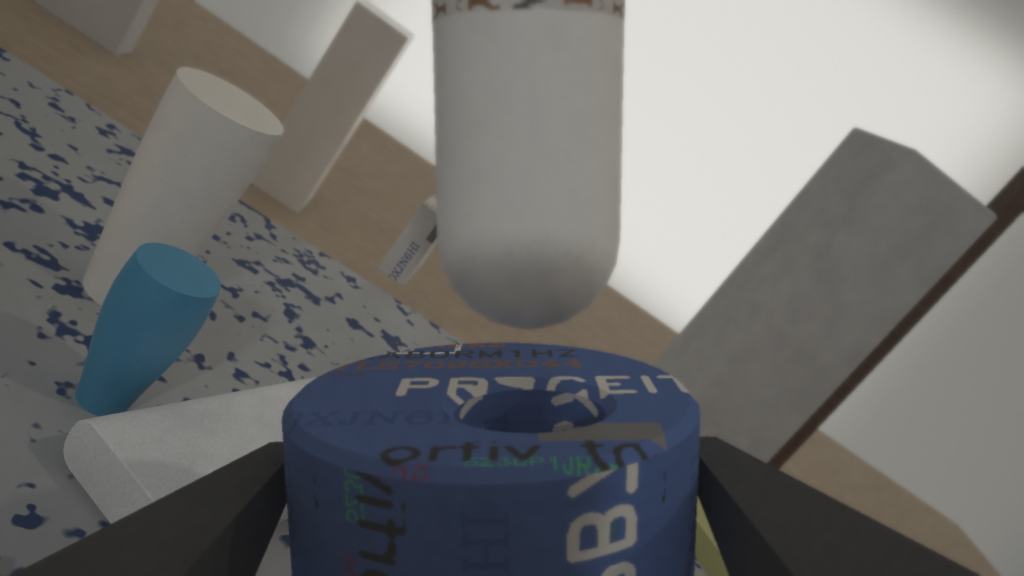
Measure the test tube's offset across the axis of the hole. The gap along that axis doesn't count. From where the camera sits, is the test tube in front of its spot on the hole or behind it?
in front
